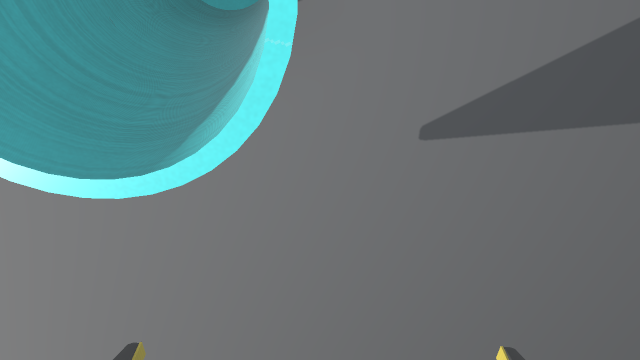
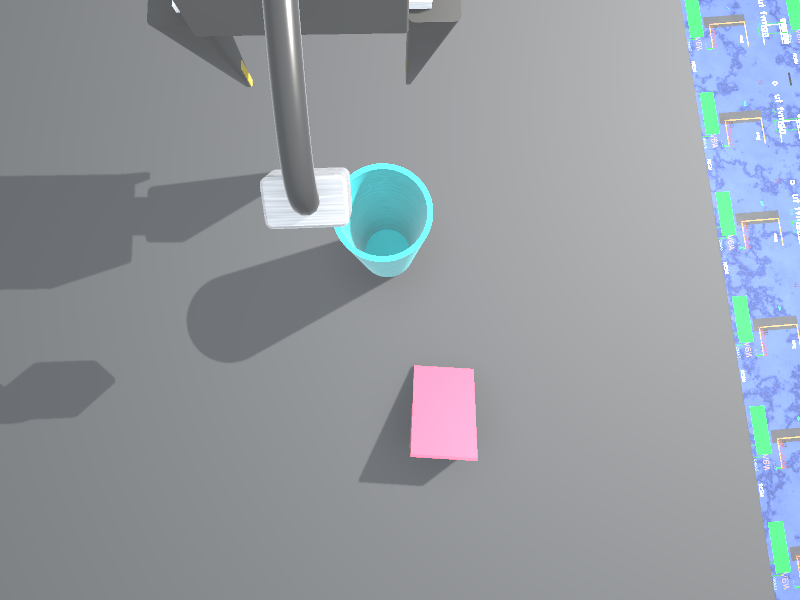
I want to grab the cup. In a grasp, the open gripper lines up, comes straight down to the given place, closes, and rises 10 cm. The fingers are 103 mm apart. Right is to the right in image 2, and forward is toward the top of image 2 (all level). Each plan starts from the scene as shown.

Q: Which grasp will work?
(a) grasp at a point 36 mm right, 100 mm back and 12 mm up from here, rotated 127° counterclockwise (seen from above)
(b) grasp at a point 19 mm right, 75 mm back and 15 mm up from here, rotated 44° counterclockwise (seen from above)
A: (a)

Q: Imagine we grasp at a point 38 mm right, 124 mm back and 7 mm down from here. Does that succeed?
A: No

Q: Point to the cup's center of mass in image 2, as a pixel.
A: (385, 235)

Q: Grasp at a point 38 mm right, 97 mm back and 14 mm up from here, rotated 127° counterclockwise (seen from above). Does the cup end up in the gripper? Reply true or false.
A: true

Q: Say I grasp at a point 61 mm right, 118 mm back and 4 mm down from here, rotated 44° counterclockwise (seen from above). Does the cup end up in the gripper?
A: No

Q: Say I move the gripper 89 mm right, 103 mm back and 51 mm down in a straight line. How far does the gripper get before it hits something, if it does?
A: About 102 mm

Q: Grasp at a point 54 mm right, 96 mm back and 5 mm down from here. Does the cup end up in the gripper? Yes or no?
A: Yes

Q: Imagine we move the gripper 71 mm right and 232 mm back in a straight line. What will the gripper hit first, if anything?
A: Nothing

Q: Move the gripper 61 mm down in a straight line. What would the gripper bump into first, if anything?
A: The cup

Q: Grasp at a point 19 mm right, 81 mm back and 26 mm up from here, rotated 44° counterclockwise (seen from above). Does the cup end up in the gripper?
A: No.
